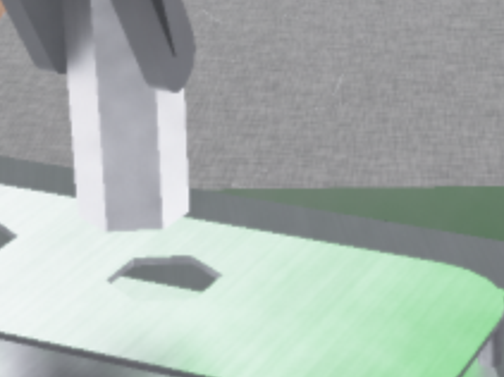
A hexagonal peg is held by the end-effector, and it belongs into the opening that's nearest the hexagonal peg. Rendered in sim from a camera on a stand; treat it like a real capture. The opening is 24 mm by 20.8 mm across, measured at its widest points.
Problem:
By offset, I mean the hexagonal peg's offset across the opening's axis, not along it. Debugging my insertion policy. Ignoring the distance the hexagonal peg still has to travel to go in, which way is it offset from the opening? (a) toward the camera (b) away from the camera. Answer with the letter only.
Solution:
a

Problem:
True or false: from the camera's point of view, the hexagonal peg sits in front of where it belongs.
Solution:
True

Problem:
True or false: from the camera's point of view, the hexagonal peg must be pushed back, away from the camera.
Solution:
True

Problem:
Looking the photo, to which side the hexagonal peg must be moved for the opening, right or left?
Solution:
Right

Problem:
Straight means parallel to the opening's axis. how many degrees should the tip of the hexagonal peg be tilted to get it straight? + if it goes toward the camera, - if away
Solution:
-3°
